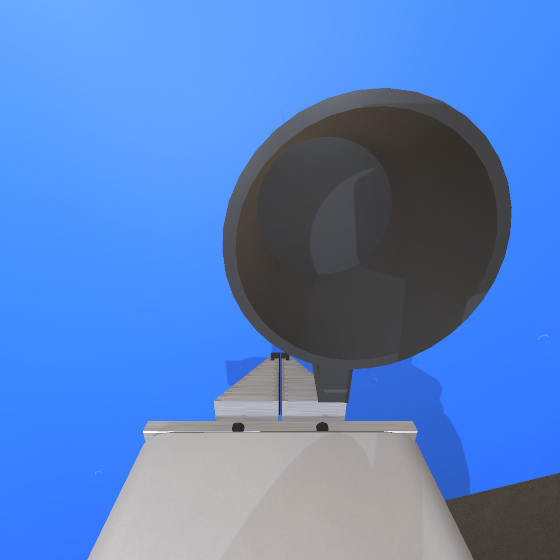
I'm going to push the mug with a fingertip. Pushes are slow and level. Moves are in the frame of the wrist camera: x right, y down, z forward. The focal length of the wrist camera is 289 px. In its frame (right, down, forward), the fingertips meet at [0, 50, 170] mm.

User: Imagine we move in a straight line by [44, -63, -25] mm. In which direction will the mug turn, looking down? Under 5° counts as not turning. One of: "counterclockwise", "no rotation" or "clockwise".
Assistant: counterclockwise

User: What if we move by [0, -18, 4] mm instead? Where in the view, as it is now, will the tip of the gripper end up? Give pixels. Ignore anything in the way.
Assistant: [280, 332]

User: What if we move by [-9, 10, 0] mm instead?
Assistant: [265, 381]

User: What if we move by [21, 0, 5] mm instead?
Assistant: [314, 362]
